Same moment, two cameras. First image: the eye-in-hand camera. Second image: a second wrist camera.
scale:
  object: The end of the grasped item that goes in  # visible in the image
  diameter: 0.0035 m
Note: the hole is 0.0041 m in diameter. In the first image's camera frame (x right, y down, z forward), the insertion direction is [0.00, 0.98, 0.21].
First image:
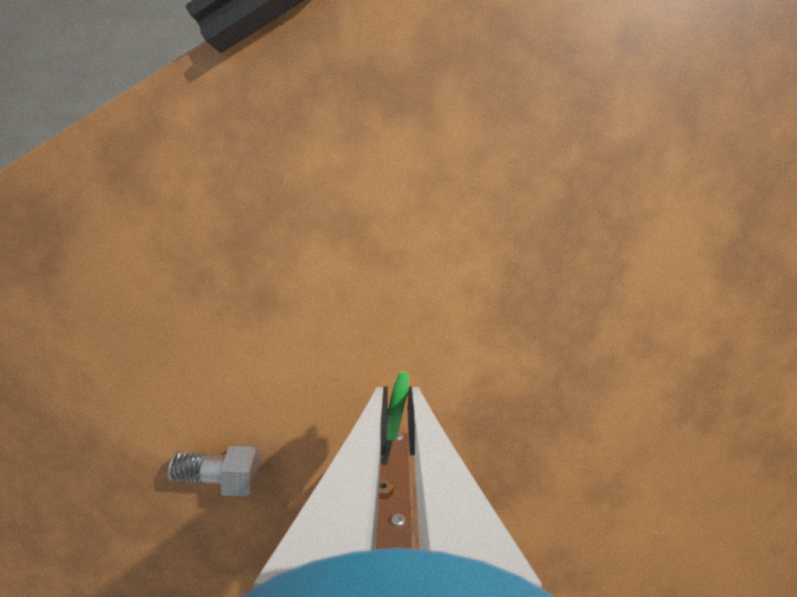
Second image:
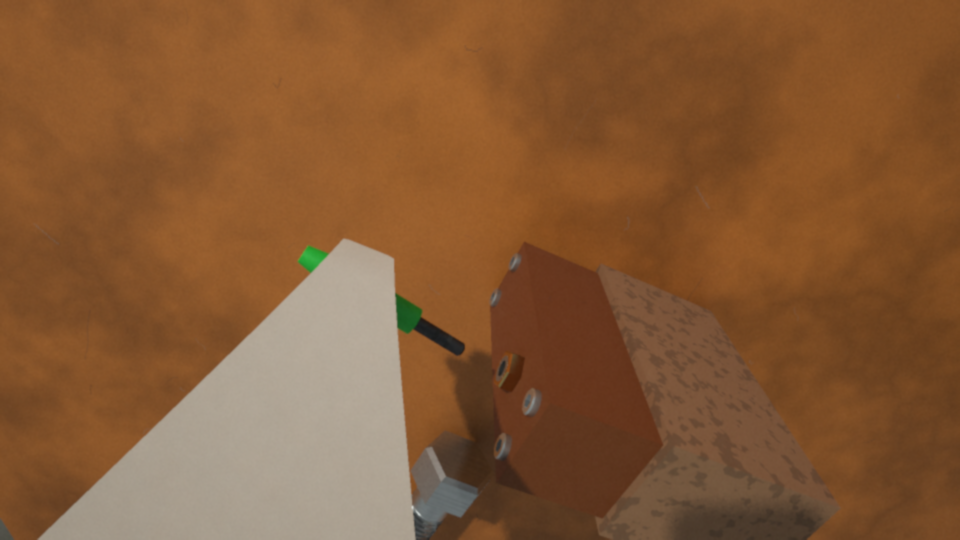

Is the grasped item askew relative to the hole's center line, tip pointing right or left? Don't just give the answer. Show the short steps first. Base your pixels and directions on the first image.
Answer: Tip at (383, 463)
30 mm back along its center line: (397, 402)
If it were straight, that would be at (383, 401)
The difference has a component of 14.2 px right
At about 2.31 px/mm, that's 14.2 / 2.31 = 6.1 mm
Its back end leans asin(6.1 / 30) = 12° that way, so its tip points left
Answer: left
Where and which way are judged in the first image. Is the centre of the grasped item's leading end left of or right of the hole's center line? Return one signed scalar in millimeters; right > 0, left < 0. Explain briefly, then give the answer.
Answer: Tip at (383, 463), hole at (382, 485)
Gap along the axis ≈ 11.1 mm
Pushed straight in, it lands at (383, 485)
Its miss has a component of 1.4 px right
Scale that way ≈ 2.21 px/mm
Offset = 1.4 / 2.21 = 0.6 mm
Answer: 0.6
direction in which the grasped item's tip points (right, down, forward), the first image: [-0.20, 0.96, 0.20]
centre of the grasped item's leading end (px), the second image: (462, 350)
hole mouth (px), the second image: (502, 368)
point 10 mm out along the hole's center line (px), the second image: (465, 354)
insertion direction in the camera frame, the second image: [0.91, 0.37, 0.20]
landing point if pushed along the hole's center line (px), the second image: (503, 366)
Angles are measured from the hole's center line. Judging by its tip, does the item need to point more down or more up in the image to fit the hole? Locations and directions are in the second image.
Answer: up
